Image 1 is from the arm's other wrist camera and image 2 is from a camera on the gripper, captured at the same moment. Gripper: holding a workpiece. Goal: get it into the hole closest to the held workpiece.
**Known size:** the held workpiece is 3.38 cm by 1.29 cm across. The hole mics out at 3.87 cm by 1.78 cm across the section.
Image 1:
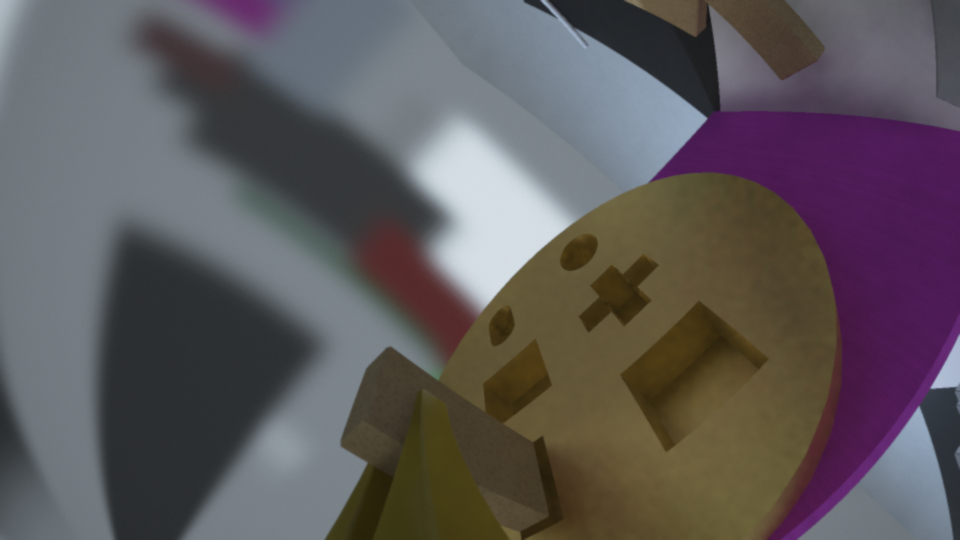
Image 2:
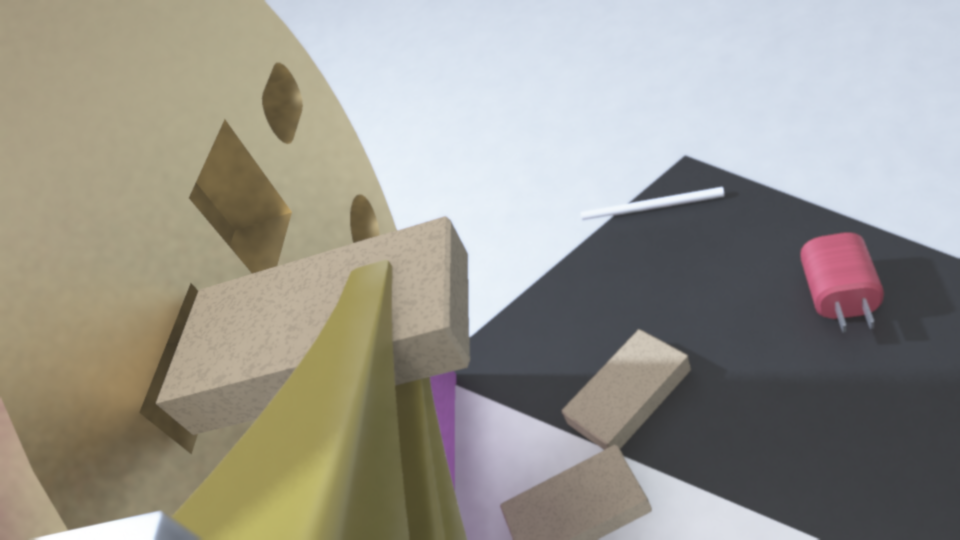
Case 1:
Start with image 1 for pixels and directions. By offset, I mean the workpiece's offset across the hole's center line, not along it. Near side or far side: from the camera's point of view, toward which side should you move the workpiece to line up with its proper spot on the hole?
Near side

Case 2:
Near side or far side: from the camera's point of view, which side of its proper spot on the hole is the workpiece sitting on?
Far side

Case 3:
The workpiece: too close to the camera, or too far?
Too far

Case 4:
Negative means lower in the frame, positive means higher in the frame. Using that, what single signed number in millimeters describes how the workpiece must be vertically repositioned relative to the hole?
+0.9 mm
